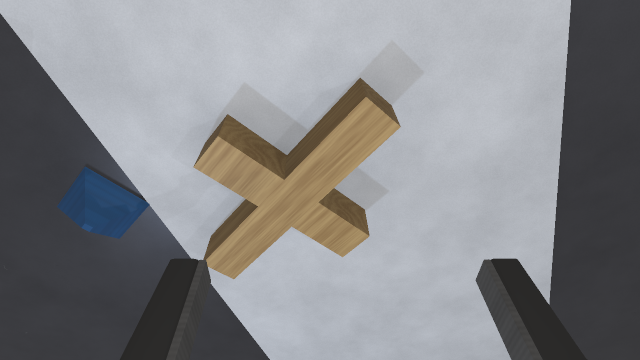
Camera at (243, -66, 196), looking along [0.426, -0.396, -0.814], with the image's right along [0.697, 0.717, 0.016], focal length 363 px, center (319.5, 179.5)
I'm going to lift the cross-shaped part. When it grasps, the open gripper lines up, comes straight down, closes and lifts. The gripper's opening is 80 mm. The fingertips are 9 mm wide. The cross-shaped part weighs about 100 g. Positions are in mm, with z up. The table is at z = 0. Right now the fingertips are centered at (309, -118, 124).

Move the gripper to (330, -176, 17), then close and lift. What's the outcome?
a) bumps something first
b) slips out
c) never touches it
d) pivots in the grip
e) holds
e

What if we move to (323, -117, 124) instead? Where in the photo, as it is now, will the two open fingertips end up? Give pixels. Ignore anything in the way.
(249, 288) and (505, 287)

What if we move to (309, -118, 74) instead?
(237, 173) and (433, 174)

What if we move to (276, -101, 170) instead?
(8, 356) and (588, 352)

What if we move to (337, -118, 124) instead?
(279, 309) and (521, 308)
